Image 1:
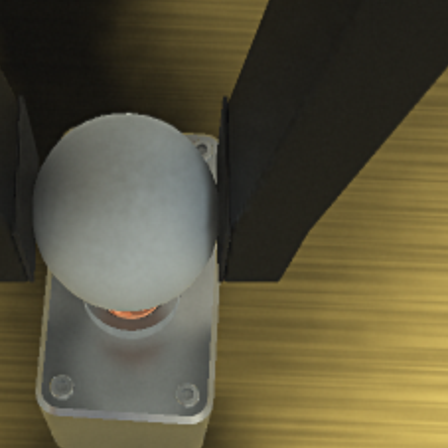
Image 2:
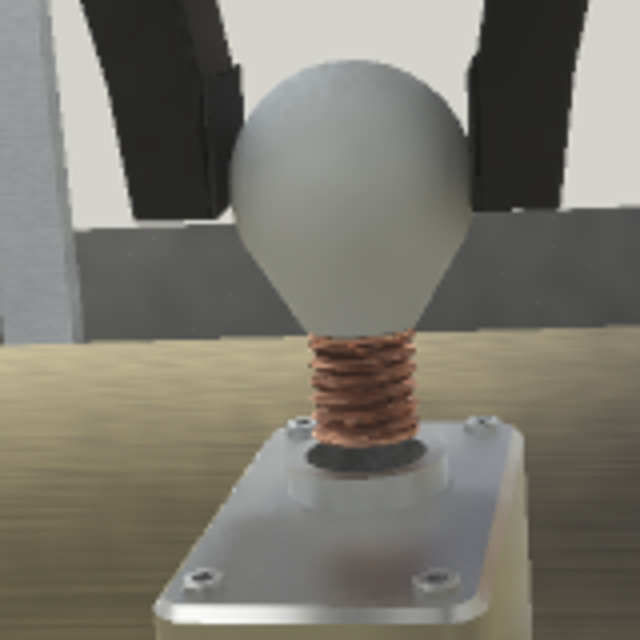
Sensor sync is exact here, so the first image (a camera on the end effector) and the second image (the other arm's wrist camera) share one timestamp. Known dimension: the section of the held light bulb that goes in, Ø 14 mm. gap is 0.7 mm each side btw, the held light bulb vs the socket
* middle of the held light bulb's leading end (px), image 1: x=131, y=287
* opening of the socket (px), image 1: x=131, y=283
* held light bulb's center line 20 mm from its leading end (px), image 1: x=128, y=246
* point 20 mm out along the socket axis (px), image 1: x=129, y=236
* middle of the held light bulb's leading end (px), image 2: x=366, y=434
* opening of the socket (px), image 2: x=366, y=452
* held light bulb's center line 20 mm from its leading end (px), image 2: x=358, y=279
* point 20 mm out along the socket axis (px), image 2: x=355, y=298
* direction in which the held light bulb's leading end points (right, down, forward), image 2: [0.05, 0.99, 0.15]
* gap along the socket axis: 1.8 mm
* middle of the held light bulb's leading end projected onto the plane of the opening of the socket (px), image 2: x=367, y=448
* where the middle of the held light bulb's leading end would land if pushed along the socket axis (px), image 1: x=131, y=291

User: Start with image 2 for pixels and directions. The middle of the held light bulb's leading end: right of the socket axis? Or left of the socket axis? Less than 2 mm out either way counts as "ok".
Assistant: ok

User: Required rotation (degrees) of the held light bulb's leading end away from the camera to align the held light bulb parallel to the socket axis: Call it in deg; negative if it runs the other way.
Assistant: 3

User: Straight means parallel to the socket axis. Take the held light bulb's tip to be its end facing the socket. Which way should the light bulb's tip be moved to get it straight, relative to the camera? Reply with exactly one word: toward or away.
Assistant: away

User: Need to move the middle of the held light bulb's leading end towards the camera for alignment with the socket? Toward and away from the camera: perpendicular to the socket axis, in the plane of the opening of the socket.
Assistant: yes

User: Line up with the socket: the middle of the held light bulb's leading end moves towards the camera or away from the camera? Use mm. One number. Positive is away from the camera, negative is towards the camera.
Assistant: -1.7

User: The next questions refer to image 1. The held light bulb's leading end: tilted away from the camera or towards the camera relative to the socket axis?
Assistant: away

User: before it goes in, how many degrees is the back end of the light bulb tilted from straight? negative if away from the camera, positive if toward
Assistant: +3°
